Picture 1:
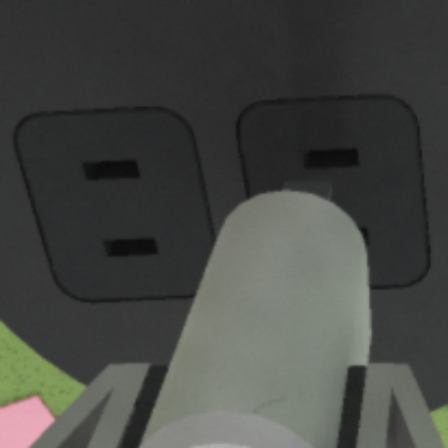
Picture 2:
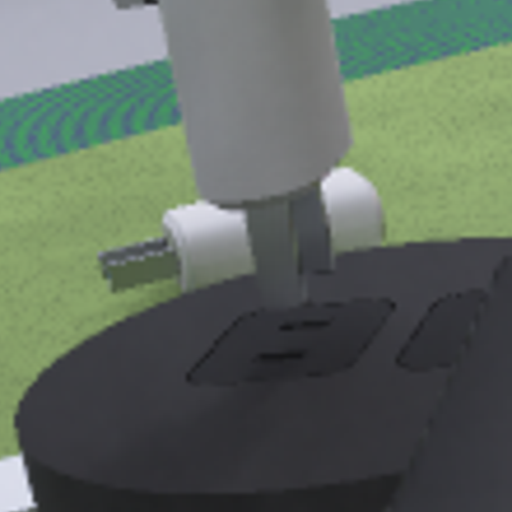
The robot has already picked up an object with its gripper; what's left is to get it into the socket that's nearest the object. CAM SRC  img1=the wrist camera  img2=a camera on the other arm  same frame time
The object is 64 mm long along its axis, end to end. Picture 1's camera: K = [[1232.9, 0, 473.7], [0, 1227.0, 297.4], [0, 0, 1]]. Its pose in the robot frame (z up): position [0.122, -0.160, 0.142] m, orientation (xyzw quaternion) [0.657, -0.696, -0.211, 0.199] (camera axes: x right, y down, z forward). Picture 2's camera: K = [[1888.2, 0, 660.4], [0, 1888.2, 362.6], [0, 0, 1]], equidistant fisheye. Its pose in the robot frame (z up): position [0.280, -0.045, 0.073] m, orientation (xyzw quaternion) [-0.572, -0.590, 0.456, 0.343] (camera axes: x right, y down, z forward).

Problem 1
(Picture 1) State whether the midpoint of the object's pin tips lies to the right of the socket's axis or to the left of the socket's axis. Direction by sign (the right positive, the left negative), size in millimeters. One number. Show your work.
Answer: Tip at x=312, y=226, socket at x=336, y=198
Gap along the axis ≈ 7.3 mm
Pushed straight in, it lands at x=317, y=200
Its miss has a component of 17.8 px to the left
Scale that way ≈ 7.13 px/mm
Offset = 17.8 / 7.13 = 2.5 mm
Final answer: -2.5
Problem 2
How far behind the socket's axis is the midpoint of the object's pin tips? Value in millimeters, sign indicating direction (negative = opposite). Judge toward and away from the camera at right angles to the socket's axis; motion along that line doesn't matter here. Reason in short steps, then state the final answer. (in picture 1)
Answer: Picture 1: tip at x=312, y=226, socket at x=336, y=198
Picture 2: tip at x=301, y=290, socket at x=293, y=340
Let g be the gap along the axis, d the offset away from picture 1's camera, and s the offset to the right in picture 1
s ≈ -2.5 mm
In picture 1 it looks 4.4 mm out along the axis: 0.5 g + 0.87 d + 0.01 s = 4.4
In picture 2 it looks 6.7 mm out along the axis: 0.95 g + 0.25 d + 0.19 s = 6.7
Solving: g = 7.3 mm, d = 0.9 mm
Final answer: +0.9
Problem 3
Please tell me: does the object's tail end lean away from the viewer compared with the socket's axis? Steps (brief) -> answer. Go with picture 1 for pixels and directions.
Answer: Tip at x=312, y=226
30 mm back along its center line: x=283, y=346
If it were straight, that would be at x=283, y=356
The difference has a component of 9.4 px toward the viewer
At about 6.86 px/mm, that's 9.4 / 6.86 = 1.4 mm
Its tail end leans asin(1.4 / 30) = 3° that way, so its tip points away from the viewer
Final answer: no
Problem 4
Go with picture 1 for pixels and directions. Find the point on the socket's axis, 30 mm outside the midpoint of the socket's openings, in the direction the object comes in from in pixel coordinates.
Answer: x=313, y=318
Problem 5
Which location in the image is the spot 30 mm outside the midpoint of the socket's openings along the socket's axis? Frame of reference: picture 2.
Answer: x=255, y=138
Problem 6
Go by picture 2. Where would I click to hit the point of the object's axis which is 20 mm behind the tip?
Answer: x=274, y=156
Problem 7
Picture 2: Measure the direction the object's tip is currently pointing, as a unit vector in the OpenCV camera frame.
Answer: [0.13, 0.91, 0.39]
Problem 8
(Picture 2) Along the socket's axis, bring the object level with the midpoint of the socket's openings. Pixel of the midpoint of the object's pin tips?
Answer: x=311, y=338
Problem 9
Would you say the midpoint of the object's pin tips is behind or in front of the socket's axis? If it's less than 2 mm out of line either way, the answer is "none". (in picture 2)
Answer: none
